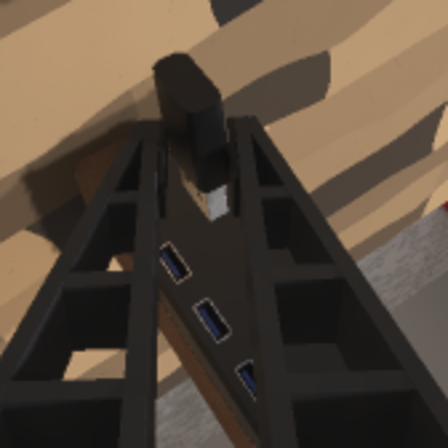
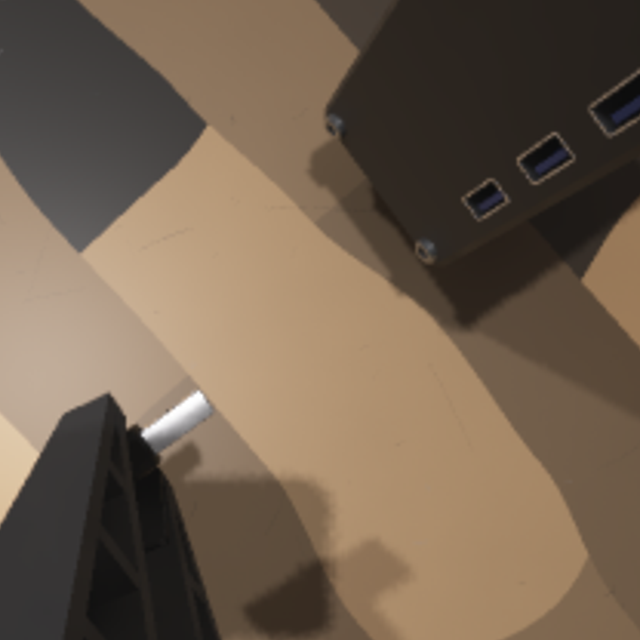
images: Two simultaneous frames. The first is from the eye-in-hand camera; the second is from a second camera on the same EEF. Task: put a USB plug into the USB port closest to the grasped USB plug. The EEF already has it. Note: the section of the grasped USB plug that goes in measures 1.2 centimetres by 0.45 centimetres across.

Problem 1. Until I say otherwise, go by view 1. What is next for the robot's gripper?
Swing the USB plug's tail end 3 deg to the right and 6 deg nearer to the camera, pivoting on its leading end. Roll it 2 deg anticlockwise, as seen from its tail end. Shift the USB plug 2.8 mm nearer to the camera. Then guide it straight in.
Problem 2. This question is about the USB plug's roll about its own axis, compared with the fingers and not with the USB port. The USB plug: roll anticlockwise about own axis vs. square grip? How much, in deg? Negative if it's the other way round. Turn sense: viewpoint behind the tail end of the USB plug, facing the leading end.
29
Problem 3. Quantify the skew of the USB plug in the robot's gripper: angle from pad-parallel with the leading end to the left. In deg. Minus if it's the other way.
-5
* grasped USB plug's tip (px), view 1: (204, 197)
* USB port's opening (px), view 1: (212, 320)
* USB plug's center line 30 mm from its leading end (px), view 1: (189, 104)
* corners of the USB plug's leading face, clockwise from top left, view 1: (182, 183), (199, 174), (228, 212), (210, 222)
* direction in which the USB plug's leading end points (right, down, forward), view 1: [0.12, 0.62, 0.78]
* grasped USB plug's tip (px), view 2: (205, 399)
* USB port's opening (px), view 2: (544, 159)
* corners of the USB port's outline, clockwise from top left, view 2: (517, 161), (555, 133), (573, 158), (534, 183)
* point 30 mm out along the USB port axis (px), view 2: (397, 269)
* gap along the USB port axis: 67.8 mm
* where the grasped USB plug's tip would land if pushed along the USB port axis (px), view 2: (531, 156)
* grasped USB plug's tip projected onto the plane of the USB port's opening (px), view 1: (212, 310)
